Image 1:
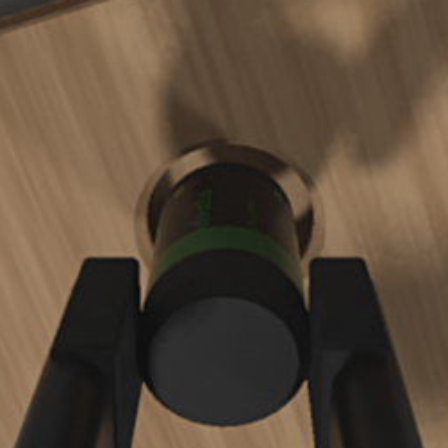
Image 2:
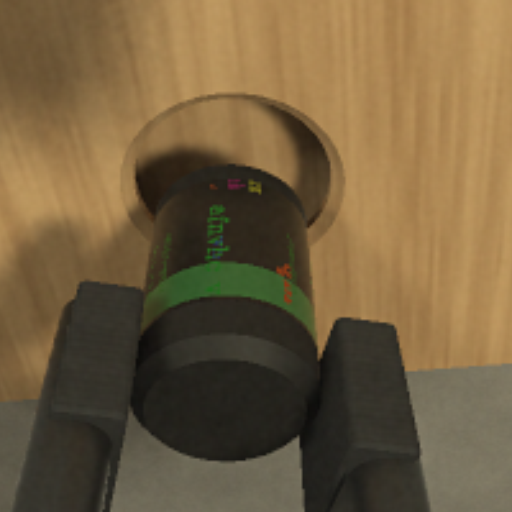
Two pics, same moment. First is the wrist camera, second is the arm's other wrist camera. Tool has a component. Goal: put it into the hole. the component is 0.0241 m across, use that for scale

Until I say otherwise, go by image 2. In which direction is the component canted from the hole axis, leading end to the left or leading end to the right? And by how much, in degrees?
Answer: 0°

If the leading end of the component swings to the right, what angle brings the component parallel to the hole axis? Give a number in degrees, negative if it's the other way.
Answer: 0

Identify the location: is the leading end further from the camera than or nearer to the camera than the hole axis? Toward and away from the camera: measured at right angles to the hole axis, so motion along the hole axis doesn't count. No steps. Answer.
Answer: Further

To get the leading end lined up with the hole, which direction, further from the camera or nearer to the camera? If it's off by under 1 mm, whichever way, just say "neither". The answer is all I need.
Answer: Nearer
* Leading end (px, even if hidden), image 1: (227, 217)
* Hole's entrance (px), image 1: (230, 227)
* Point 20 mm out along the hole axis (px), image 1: (228, 294)
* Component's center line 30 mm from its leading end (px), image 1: (224, 326)
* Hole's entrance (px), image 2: (232, 189)
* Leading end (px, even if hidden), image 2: (230, 217)
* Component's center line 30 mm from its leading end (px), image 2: (226, 365)
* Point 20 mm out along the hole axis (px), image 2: (231, 277)
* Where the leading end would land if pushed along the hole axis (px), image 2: (231, 207)
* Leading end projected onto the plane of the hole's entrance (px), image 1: (227, 209)

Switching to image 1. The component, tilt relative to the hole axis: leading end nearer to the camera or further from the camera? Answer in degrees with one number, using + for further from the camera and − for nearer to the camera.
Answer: 0
